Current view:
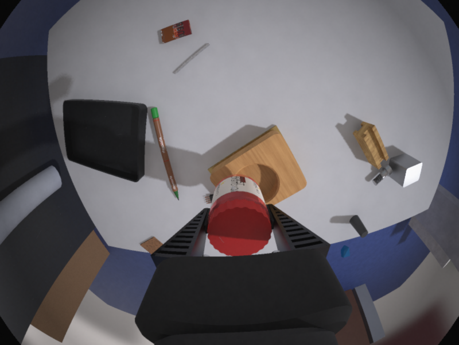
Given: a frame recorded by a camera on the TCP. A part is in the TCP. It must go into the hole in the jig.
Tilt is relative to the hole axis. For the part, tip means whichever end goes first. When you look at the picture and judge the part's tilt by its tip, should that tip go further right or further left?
The tip should go further right.
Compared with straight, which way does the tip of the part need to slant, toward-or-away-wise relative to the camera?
Toward the camera
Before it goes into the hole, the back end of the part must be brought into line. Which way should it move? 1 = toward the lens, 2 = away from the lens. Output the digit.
2
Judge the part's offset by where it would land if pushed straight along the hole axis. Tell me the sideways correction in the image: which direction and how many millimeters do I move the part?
Right, 22.3 mm
